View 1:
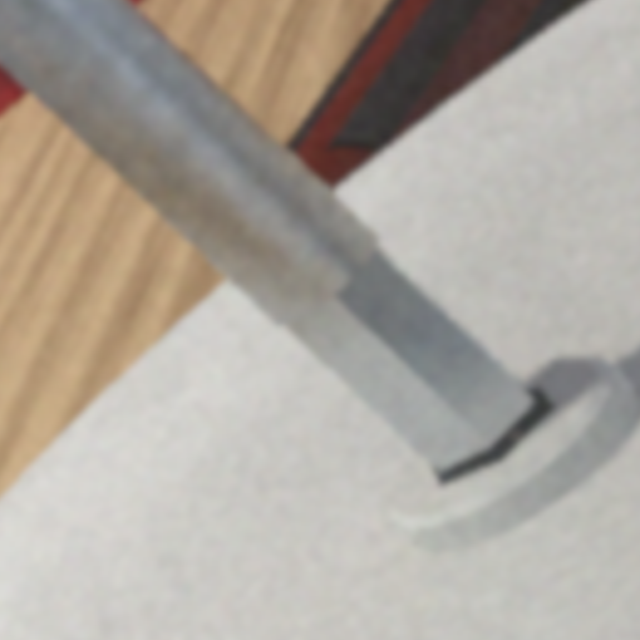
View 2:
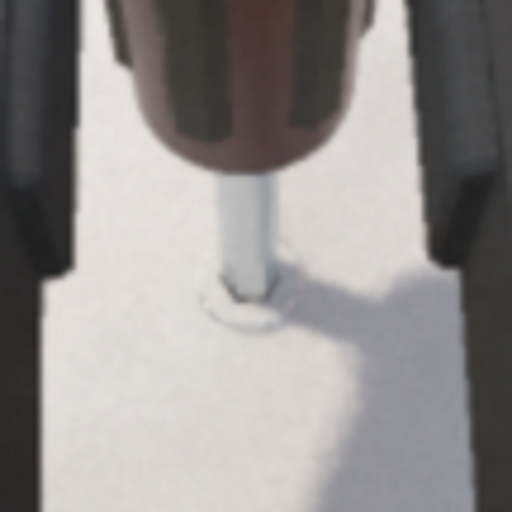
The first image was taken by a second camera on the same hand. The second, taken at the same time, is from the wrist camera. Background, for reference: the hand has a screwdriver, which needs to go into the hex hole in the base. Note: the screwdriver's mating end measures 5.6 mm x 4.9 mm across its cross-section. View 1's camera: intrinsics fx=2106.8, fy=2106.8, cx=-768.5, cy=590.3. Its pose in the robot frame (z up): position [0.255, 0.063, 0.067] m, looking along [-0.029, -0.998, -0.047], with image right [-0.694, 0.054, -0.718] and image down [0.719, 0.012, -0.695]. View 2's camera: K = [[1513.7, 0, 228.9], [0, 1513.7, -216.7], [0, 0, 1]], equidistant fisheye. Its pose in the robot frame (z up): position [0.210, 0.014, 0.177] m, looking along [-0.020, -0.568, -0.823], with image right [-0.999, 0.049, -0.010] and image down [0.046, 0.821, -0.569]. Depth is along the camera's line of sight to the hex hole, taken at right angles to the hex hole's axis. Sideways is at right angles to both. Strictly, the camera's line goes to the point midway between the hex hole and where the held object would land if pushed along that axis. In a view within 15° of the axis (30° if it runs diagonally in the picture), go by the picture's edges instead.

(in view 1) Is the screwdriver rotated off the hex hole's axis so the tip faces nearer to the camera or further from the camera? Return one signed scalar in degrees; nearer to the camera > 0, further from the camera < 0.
2
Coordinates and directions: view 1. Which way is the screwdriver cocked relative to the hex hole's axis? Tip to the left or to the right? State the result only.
right
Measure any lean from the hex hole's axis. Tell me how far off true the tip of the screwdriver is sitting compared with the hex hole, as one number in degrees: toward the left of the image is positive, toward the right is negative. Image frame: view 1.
-2°
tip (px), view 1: (486, 432)
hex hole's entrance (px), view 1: (490, 436)
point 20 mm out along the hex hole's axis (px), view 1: (183, 125)
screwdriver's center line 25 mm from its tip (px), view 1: (86, 53)
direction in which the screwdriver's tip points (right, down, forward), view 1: [0.73, 0.69, 0.00]
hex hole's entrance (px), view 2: (250, 276)
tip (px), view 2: (250, 275)
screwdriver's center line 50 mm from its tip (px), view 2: (243, 53)
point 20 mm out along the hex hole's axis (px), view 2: (250, 215)
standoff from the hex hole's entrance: 0.3 mm
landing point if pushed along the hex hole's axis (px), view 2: (250, 276)
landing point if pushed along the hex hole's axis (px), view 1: (490, 436)
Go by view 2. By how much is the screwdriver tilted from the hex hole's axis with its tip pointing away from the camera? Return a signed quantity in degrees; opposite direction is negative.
-3
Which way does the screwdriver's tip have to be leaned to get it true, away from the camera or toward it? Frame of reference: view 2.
Away
